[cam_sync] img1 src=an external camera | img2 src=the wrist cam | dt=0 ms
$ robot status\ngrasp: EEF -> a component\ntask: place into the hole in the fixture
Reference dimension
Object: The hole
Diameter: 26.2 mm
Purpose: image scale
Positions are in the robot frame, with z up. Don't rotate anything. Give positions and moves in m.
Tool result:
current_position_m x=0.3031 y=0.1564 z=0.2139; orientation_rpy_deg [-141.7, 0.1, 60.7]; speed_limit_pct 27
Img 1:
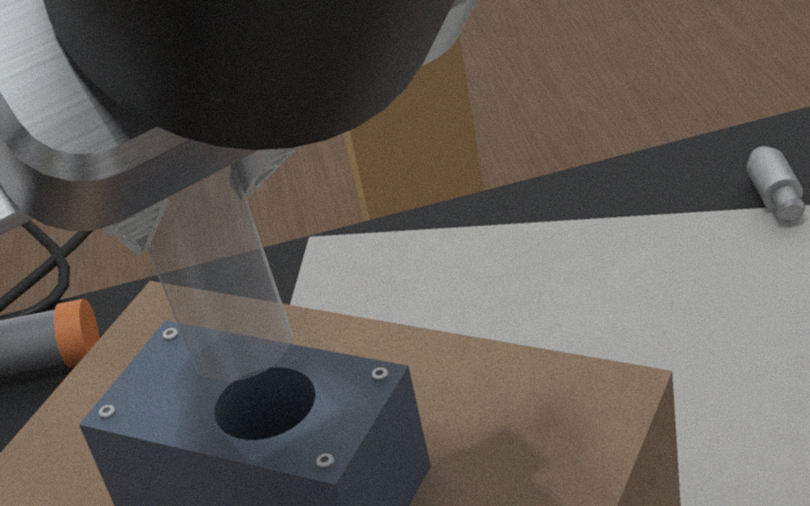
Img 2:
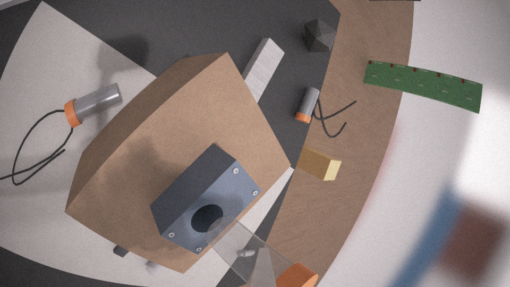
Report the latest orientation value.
[-141.7, 0.1, 60.7]

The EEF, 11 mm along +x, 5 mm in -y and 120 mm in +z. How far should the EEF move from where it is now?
x=0.0110 y=-0.0050 z=0.1200

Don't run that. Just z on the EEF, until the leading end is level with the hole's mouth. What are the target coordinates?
x=0.3031 y=0.1564 z=0.1983
